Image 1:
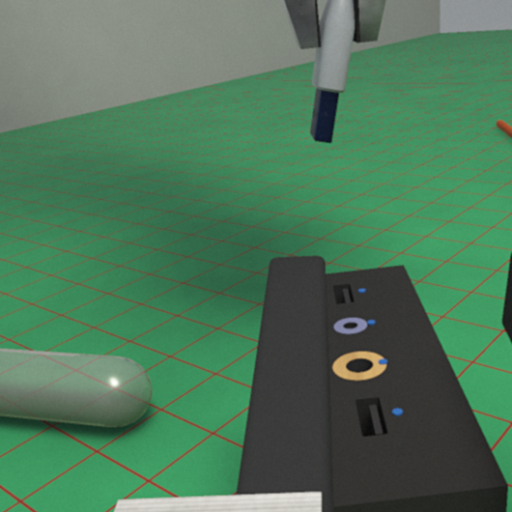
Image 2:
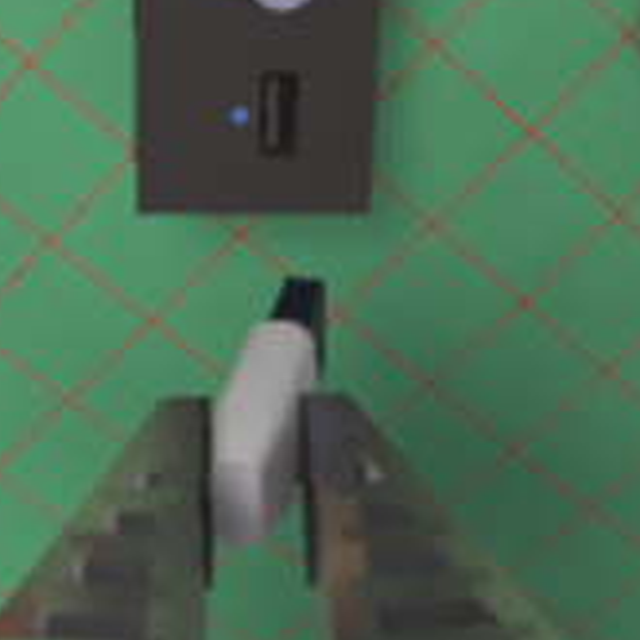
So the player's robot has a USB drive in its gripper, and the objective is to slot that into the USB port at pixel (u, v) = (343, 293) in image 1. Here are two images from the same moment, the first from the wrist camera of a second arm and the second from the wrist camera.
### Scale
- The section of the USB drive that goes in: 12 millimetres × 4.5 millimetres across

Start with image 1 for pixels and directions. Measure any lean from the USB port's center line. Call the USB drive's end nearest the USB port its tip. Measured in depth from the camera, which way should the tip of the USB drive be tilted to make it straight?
Away from the camera

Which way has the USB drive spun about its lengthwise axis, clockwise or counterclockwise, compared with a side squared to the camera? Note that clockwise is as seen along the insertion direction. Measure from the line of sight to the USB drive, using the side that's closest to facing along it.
Counterclockwise

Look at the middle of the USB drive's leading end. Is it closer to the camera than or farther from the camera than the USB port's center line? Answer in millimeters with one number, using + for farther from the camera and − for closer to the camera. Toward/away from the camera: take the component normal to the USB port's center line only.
8

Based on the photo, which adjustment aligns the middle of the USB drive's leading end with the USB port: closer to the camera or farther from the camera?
Closer

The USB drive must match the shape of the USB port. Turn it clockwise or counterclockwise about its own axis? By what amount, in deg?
Clockwise, 2.6°

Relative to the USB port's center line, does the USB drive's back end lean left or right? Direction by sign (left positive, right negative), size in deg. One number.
-14.2
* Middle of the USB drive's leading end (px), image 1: [320, 138]
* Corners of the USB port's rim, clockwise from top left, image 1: [332, 285], [349, 283], [354, 302], [336, 304]
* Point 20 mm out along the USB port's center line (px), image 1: [337, 224]
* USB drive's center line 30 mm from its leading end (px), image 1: [339, 7]
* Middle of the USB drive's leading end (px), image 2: [306, 321]
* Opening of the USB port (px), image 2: [279, 115]
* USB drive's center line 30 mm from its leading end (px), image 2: [242, 489]
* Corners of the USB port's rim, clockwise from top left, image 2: [261, 72], [298, 72], [295, 156], [259, 156]
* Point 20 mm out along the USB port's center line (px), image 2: [284, 178]
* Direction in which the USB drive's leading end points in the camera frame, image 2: [0.23, -0.36, 0.90]
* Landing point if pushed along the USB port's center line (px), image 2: [290, 169]
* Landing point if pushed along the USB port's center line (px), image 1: [334, 282]

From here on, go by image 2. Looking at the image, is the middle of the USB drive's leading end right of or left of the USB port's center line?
Right
